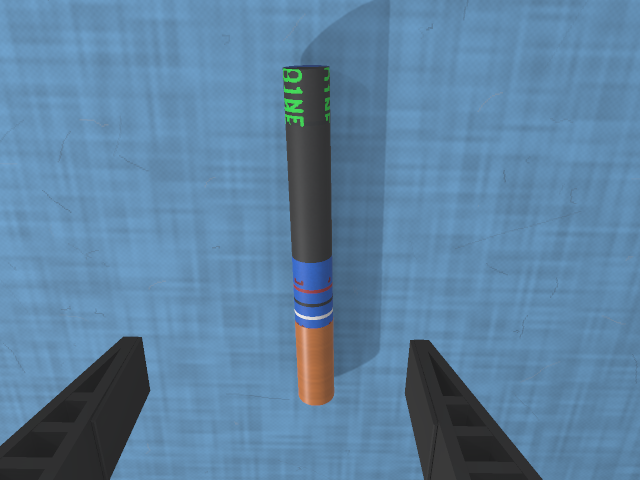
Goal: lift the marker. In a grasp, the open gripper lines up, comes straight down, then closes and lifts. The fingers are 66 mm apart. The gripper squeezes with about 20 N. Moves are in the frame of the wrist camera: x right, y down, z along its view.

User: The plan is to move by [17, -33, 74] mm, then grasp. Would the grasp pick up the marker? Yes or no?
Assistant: Yes
